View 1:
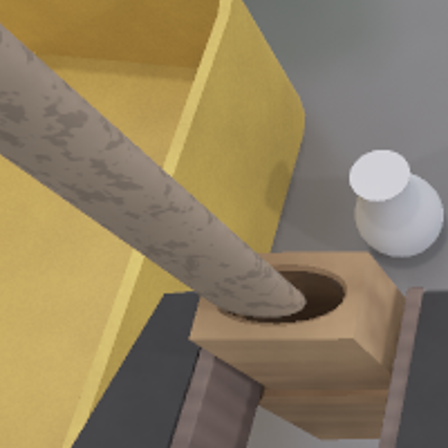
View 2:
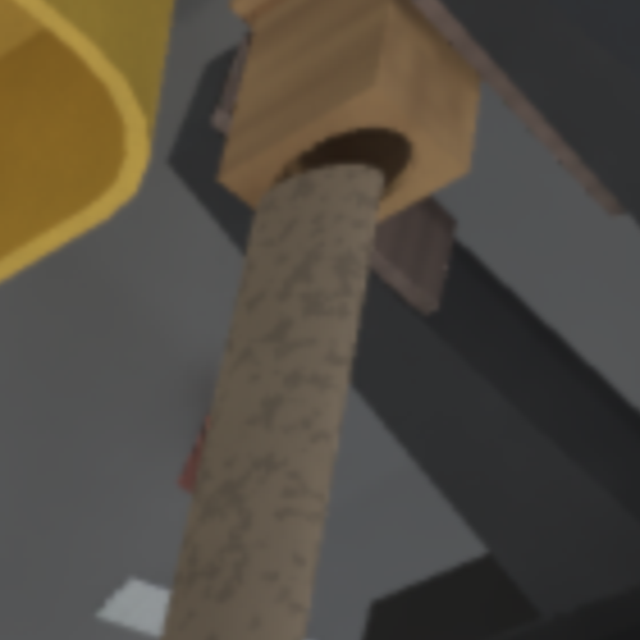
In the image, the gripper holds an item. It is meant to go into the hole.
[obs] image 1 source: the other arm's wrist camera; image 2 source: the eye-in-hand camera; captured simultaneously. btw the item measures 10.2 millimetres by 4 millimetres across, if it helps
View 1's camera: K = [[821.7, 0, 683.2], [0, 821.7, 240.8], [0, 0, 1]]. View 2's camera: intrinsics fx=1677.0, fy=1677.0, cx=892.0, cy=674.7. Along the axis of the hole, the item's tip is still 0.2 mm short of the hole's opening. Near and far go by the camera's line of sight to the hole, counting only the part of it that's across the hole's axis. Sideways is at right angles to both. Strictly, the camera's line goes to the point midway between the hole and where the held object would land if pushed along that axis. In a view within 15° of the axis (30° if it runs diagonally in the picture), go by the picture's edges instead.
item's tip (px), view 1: [253, 295]
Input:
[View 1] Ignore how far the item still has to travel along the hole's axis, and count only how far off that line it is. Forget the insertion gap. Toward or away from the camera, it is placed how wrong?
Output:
Too far away from the camera
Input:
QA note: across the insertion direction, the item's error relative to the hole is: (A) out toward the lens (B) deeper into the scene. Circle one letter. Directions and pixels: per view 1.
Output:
B
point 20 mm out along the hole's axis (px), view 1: [161, 191]
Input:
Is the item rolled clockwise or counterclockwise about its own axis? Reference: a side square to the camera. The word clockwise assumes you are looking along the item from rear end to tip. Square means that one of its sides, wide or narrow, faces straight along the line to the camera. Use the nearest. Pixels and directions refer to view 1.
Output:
counterclockwise
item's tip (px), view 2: [319, 193]
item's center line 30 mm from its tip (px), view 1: [24, 114]
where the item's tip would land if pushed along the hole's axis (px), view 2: [320, 191]
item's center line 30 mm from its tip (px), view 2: [250, 543]
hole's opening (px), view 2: [343, 175]
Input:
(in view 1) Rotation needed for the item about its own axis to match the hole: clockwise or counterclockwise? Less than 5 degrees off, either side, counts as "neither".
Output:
counterclockwise
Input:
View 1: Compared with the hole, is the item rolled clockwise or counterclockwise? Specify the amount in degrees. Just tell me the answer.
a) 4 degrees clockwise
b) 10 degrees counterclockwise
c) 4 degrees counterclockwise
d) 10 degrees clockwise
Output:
d
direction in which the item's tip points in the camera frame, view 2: [-0.03, -0.86, 0.50]
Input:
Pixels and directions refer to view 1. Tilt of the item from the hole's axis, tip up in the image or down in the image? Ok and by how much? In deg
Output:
0 degrees
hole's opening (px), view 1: [281, 294]
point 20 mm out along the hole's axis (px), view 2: [301, 397]
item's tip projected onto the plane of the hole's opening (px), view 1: [254, 296]
